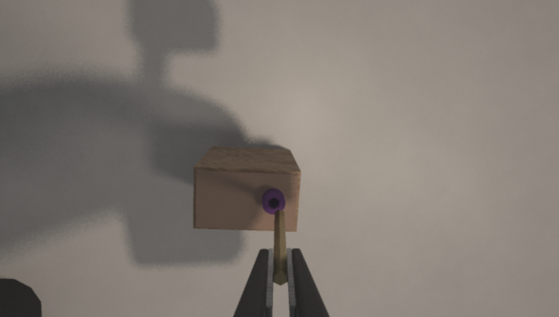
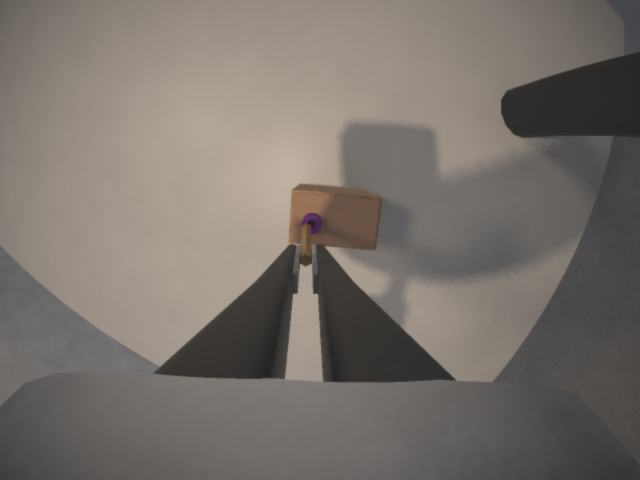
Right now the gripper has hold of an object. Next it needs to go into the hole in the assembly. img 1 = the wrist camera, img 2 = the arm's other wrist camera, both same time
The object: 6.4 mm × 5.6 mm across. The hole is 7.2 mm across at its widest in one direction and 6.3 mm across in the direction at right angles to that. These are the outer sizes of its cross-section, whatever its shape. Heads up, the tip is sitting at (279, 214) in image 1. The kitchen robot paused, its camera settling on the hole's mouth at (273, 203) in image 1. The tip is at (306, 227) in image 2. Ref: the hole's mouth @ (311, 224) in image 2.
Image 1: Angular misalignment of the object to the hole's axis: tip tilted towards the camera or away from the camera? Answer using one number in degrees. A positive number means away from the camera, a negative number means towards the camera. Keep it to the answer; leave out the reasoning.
0
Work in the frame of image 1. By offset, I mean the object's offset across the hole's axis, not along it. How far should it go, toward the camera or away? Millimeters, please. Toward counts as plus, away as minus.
+1.3 mm
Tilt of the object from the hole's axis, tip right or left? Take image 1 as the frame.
Right
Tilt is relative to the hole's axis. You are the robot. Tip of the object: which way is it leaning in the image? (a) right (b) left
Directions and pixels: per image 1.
a
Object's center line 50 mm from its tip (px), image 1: (280, 255)
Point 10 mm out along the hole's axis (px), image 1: (274, 209)
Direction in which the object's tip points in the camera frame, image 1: [-0.01, -0.20, 0.98]
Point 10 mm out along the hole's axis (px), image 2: (311, 227)
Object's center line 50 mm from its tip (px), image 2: (306, 248)
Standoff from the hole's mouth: 15.9 mm
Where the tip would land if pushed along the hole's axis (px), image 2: (307, 223)
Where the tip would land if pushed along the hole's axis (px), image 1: (278, 204)
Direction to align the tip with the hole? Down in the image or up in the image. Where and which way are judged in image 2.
Down
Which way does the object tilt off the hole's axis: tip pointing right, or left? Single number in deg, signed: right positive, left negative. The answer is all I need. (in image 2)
-3
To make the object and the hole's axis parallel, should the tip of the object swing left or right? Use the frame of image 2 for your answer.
Right
